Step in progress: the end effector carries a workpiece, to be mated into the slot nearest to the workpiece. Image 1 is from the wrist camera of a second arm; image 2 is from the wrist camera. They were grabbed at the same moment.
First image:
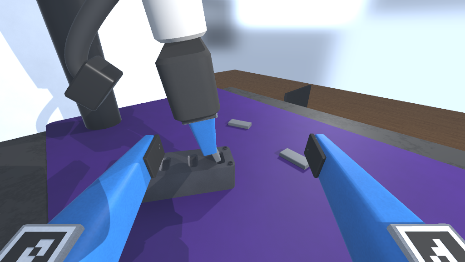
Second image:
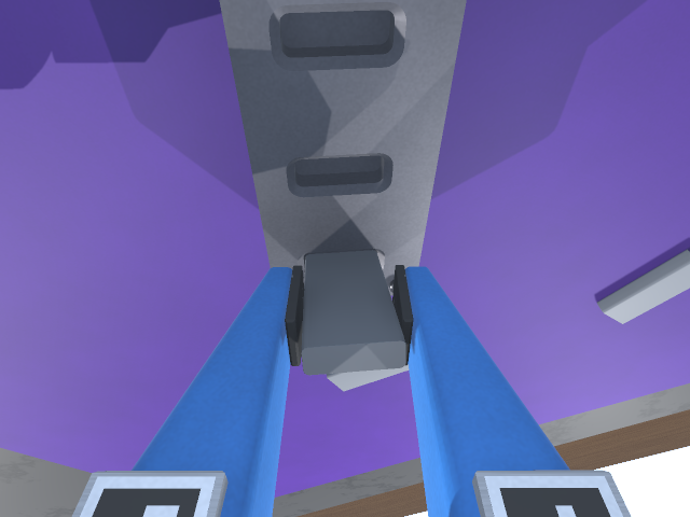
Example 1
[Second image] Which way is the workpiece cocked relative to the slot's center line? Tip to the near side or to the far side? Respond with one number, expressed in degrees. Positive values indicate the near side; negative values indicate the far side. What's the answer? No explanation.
-21

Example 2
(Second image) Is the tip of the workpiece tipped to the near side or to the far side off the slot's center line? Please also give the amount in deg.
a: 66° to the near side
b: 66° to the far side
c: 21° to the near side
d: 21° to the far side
d

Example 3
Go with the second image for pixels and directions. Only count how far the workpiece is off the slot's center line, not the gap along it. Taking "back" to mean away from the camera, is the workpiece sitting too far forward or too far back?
too far forward

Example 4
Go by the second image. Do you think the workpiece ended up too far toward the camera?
Yes

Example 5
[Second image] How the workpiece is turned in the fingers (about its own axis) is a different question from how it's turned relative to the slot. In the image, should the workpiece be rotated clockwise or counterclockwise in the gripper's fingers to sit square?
clockwise

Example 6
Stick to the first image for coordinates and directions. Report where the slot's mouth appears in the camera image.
[219, 157]

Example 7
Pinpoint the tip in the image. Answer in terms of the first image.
[217, 156]

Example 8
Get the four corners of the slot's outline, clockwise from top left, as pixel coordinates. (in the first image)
[214, 152], [220, 152], [223, 162], [217, 163]

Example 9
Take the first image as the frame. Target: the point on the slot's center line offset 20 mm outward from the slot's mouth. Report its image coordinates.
[218, 143]

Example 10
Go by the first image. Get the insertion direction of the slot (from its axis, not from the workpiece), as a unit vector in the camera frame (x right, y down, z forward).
[-0.01, 0.89, 0.46]

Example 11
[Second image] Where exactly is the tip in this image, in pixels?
[341, 262]

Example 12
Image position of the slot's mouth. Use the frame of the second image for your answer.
[341, 264]

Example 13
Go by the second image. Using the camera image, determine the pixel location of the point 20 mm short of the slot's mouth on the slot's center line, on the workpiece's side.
[347, 320]

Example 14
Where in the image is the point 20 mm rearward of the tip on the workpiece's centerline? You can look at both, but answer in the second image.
[346, 298]

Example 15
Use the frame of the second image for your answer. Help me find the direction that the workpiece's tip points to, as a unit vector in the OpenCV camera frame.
[-0.06, -0.42, 0.90]

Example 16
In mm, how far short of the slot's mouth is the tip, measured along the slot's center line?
1 mm

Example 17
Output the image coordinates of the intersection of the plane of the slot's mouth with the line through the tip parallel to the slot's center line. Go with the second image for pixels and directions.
[341, 259]

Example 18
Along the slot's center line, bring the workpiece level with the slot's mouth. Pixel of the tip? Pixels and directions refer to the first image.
[217, 157]

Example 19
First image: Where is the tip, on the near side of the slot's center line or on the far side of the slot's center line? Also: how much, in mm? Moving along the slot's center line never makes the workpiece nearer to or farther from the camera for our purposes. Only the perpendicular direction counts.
0 mm
